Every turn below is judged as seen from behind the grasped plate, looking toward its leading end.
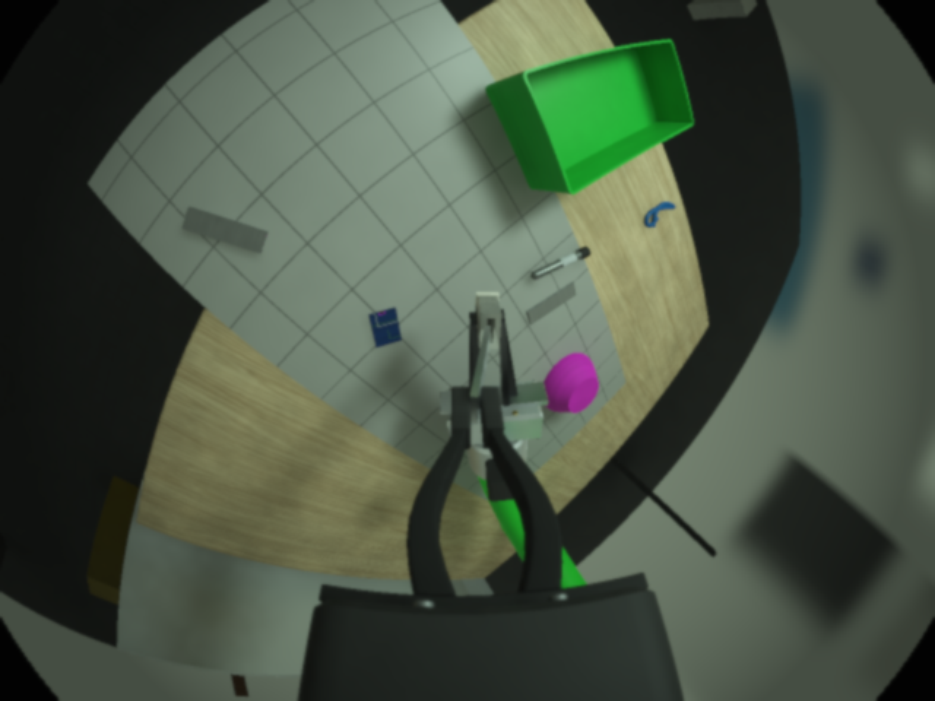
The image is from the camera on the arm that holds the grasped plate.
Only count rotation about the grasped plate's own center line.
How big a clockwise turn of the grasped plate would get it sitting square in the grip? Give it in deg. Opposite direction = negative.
0
